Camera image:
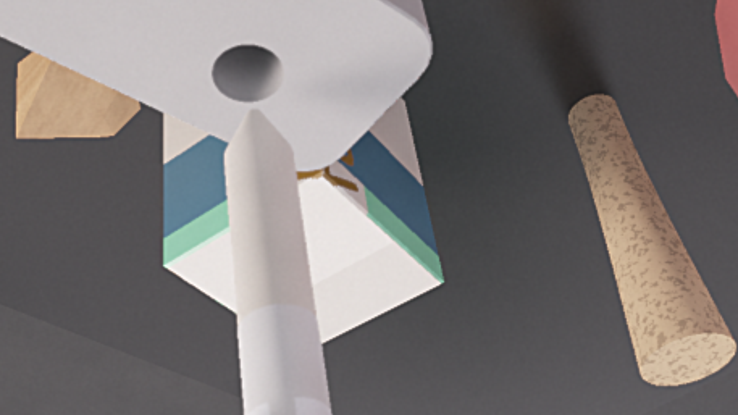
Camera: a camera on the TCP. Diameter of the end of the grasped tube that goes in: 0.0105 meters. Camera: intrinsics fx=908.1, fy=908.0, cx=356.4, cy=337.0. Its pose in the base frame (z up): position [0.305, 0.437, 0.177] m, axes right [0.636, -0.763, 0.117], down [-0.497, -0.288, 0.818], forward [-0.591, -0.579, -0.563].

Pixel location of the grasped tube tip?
(254, 115)

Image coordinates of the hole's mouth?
(248, 74)

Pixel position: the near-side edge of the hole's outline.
(245, 44)

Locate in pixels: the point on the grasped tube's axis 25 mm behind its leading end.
(268, 235)

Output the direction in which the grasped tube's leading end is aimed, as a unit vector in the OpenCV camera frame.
[-0.14, -0.82, 0.56]

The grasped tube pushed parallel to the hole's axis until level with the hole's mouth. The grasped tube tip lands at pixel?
(252, 91)

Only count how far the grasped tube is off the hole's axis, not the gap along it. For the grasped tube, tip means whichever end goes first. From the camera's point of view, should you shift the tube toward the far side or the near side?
The near side

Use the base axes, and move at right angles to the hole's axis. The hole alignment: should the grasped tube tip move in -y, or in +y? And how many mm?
2.5 mm +y

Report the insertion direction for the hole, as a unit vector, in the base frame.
[0.00, 0.00, -1.00]

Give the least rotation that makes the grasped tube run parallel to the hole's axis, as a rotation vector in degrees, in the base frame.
[-1, -1, 0]

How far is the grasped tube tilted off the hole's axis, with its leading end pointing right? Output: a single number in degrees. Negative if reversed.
-1.3
